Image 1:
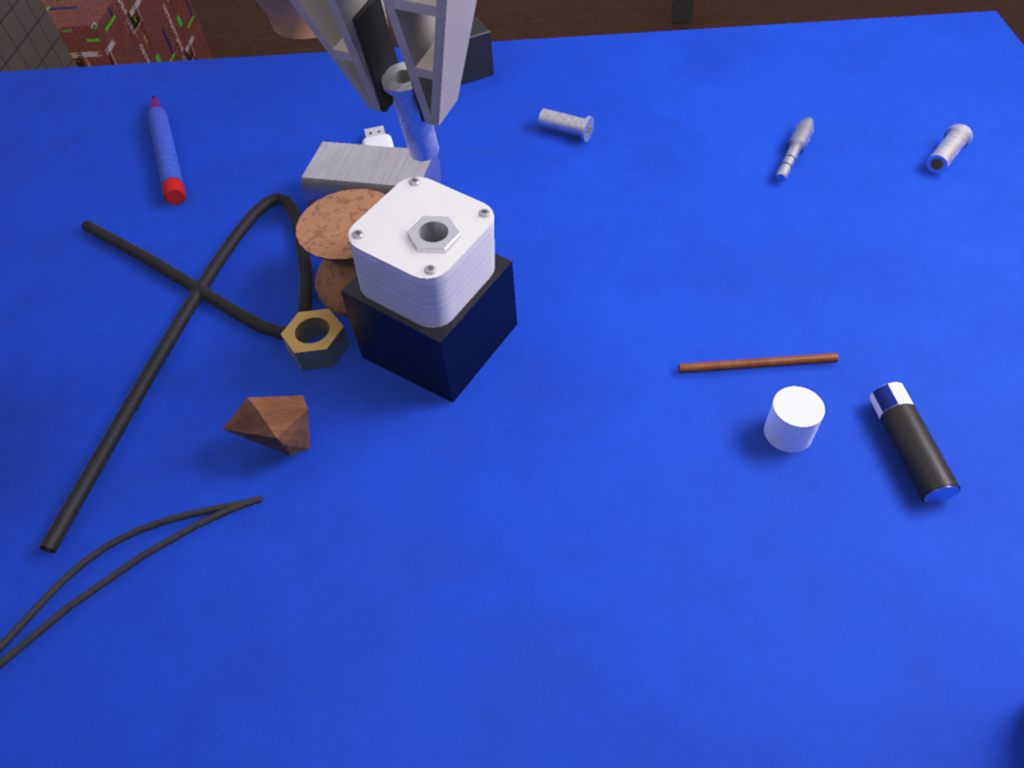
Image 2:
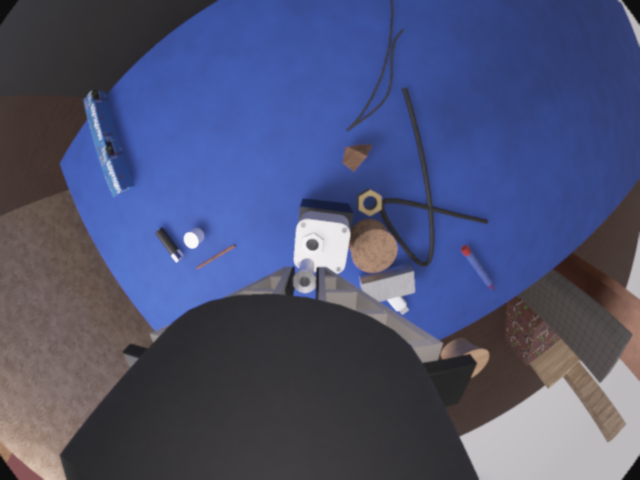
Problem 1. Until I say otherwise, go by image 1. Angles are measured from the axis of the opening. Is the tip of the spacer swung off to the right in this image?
Yes.
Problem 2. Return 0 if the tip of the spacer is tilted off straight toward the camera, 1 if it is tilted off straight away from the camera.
1
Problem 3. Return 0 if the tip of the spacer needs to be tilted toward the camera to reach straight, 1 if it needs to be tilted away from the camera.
0
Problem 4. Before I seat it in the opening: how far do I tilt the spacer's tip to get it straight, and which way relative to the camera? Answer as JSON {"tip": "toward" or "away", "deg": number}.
{"tip": "toward", "deg": 4}
